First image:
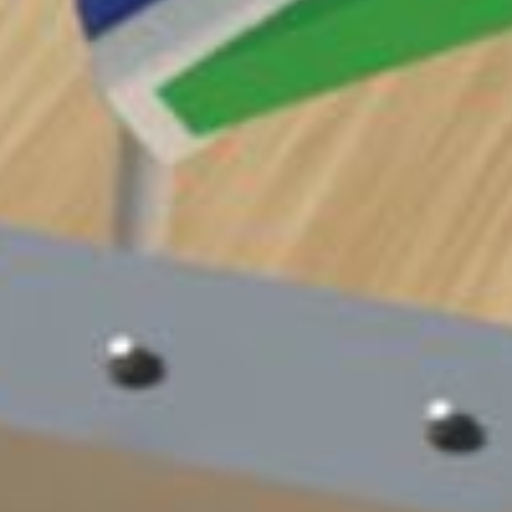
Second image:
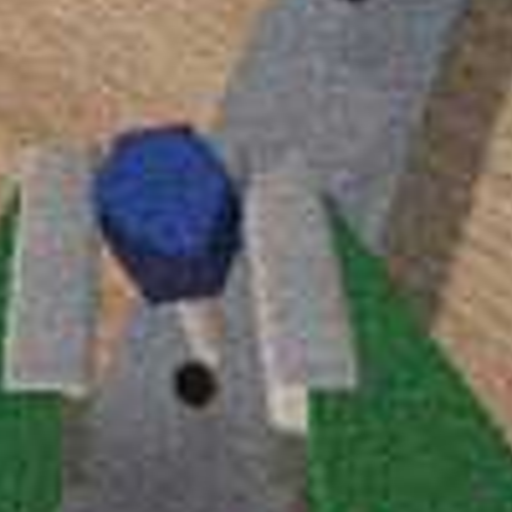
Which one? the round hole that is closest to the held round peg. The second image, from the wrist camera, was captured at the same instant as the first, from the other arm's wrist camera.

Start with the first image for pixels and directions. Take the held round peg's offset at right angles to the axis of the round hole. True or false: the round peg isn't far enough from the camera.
False
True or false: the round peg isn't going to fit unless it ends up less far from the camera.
True
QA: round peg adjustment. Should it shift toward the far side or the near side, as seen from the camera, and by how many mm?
Near side, 1.3 mm
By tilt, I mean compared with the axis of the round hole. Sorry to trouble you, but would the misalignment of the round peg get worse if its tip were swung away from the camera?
Yes
